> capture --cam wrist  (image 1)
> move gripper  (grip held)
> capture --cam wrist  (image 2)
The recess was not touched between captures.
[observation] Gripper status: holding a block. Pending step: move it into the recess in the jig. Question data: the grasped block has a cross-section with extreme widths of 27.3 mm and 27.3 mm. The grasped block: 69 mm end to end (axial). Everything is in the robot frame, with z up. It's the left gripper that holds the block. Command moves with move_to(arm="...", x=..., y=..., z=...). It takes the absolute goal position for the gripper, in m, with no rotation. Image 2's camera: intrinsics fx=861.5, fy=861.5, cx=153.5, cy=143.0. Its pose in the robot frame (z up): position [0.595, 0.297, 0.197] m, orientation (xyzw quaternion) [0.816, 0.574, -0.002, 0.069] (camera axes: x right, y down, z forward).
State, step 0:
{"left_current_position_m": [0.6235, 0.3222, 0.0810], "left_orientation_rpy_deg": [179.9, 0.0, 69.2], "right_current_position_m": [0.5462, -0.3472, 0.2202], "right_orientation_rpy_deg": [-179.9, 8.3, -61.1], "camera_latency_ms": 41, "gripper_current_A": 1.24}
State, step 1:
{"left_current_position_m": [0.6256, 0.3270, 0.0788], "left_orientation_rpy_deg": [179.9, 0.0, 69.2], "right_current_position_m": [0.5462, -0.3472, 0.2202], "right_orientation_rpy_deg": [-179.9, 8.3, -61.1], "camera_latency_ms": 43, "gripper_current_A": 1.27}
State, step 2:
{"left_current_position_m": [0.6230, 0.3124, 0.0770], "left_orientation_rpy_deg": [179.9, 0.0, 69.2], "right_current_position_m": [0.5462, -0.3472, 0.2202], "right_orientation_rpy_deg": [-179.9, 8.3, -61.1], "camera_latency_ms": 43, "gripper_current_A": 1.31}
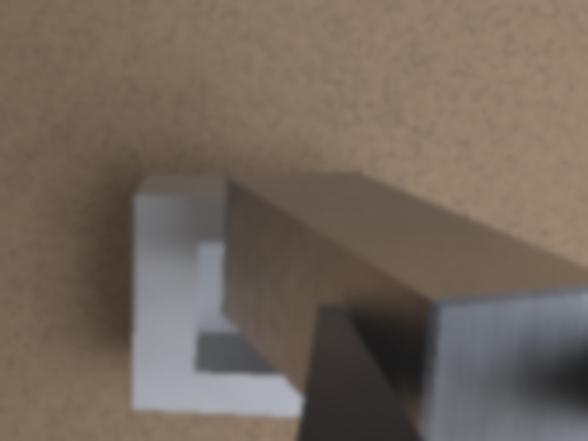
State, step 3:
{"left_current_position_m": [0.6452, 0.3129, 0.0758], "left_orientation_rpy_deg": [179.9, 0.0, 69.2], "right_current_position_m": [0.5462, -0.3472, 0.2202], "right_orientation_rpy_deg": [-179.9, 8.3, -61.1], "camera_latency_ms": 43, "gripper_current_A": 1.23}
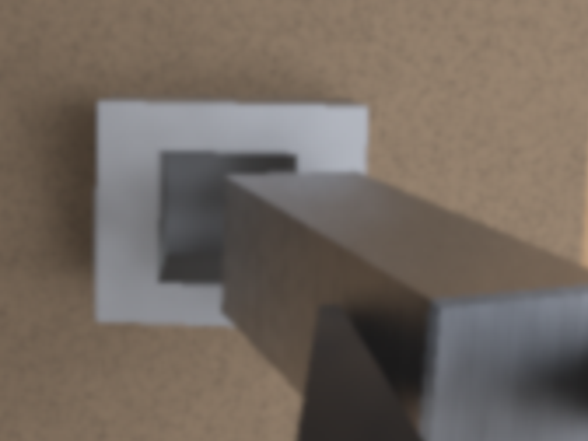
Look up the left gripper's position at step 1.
[0.6256, 0.3270, 0.0788]
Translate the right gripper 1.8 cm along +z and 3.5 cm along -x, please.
move_to(arm="right", x=0.5112, y=-0.3472, z=0.2382)
